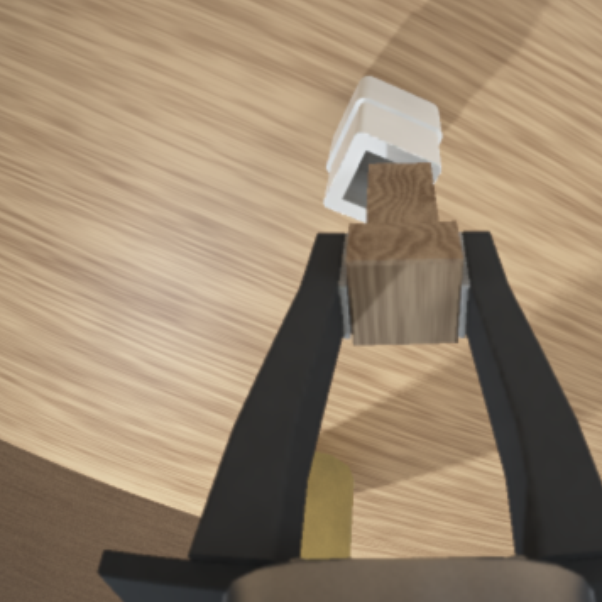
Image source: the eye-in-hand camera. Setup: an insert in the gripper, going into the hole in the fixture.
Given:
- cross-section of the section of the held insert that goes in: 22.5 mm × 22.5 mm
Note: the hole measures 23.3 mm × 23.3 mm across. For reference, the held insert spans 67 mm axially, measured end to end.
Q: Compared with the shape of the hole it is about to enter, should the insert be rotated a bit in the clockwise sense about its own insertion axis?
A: Yes
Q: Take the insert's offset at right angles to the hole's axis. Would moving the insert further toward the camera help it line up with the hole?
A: No
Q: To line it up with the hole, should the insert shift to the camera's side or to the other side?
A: the other side
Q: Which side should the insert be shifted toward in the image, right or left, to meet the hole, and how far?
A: Left, 7 mm
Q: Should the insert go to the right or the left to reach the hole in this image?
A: The left
